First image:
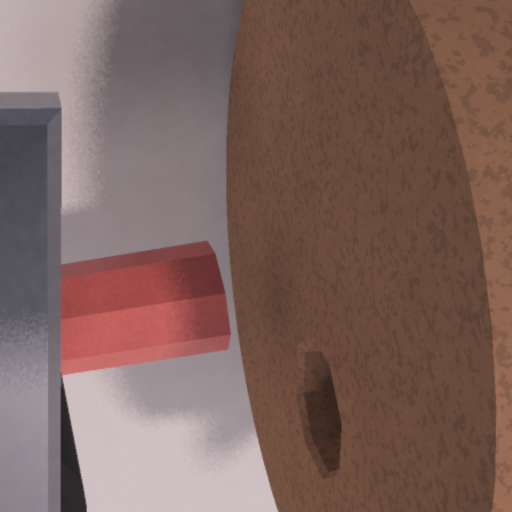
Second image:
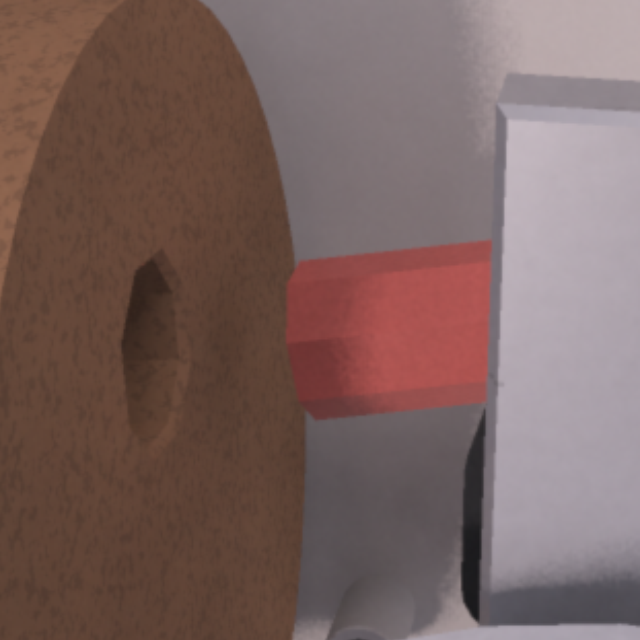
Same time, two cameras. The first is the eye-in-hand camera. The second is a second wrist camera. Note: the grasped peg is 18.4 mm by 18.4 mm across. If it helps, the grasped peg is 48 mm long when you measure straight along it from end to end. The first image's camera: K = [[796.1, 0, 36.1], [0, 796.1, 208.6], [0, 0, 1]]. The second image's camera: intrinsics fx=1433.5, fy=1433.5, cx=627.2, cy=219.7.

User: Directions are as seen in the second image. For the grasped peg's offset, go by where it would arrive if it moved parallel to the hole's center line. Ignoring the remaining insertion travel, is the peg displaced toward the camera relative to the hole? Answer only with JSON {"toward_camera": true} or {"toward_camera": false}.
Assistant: {"toward_camera": false}
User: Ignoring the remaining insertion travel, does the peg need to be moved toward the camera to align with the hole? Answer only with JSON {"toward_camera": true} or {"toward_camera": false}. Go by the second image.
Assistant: {"toward_camera": true}
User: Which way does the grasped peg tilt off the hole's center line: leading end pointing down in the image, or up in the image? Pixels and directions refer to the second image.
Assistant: Down
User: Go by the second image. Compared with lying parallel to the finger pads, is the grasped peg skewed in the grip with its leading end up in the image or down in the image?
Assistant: Down
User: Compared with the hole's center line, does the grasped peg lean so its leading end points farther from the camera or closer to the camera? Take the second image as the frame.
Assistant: Farther
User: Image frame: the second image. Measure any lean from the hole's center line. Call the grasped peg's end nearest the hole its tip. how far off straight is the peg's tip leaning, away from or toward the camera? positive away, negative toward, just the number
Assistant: +2°
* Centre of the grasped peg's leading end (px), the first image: (217, 294)
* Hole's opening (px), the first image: (316, 406)
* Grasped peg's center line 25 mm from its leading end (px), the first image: (81, 316)
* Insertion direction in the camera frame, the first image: [1.00, -0.08, -0.03]
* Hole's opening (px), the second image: (158, 352)
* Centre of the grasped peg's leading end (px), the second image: (307, 340)
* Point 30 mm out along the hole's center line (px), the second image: (441, 347)
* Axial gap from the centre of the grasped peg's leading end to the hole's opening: 9.8 mm
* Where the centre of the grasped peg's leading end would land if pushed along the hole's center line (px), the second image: (228, 341)
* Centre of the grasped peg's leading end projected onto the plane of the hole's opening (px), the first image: (272, 290)
